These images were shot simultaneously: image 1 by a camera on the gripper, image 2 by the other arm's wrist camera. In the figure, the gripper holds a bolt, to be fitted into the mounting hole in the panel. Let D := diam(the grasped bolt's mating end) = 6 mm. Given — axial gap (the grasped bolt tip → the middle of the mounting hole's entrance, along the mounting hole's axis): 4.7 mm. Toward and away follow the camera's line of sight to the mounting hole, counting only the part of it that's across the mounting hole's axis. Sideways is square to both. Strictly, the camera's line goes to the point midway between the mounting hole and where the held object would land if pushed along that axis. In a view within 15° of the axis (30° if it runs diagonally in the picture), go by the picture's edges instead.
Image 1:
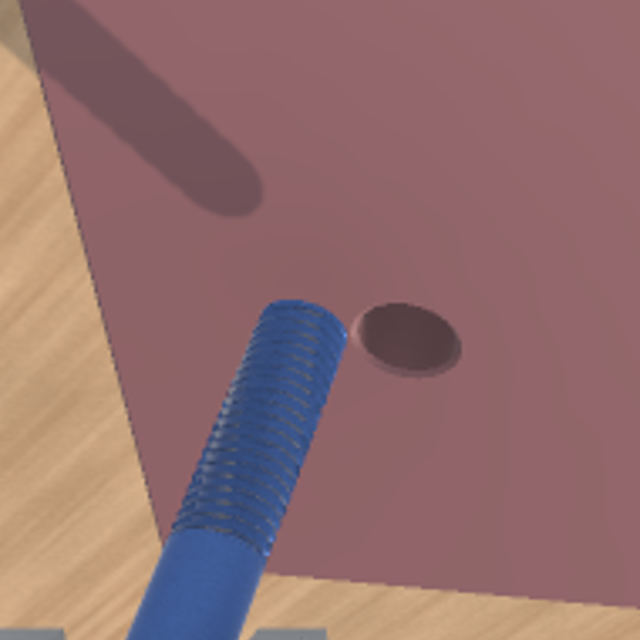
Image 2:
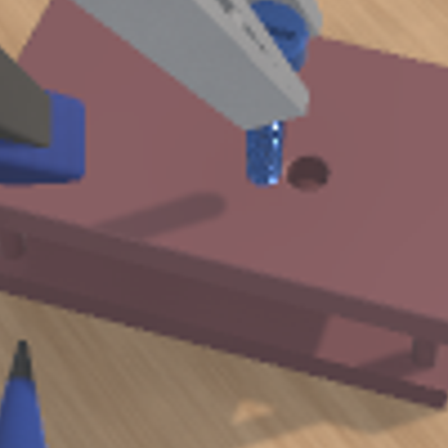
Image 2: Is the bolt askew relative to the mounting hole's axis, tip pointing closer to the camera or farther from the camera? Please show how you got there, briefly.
If it were straight, the bolt would be seen about 38° from end-on
It's seen about 33° from end-on
Its tail end leans 38 - 33 = 5° closer to the camera, so its tip points farther from the camera
=> Farther
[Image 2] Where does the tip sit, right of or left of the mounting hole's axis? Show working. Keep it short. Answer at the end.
Tip at (263, 171), mounting hole at (306, 172)
Gap along the axis ≈ 4.7 mm
Pushed straight in, it lands at (264, 189)
Its miss has a component of 42.8 px left
Scale that way ≈ 6.03 px/mm
Offset = 42.8 / 6.03 = 7.1 mm
=> Left
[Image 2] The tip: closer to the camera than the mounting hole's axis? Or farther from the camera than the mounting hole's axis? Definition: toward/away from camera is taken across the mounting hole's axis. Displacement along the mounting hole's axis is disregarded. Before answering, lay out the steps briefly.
Image 2: tip at (263, 171), mounting hole at (306, 172)
Image 1: tip at (305, 326), mounting hole at (406, 341)
Let g be the gap along the axis, d the offset away from image 2's camera, and s the offset to the right in image 2
s ≈ -7.1 mm
In image 2 it looks 0.1 mm out along the axis: 0.62 g + 0.79 d + 0.02 s = 0.1
In image 1 it looks 0.7 mm out along the axis: 0.75 g - 0.34 d + 0.57 s = 0.7
Solving: g = 4.8 mm, d = -3.4 mm
=> Closer
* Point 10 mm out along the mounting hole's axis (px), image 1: (377, 447)
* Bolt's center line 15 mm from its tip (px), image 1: (233, 510)
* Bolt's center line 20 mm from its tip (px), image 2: (265, 97)
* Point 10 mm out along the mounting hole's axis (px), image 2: (306, 133)
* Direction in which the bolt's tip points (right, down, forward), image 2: [-0.08, 0.43, 0.90]
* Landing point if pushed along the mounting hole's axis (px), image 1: (321, 277)
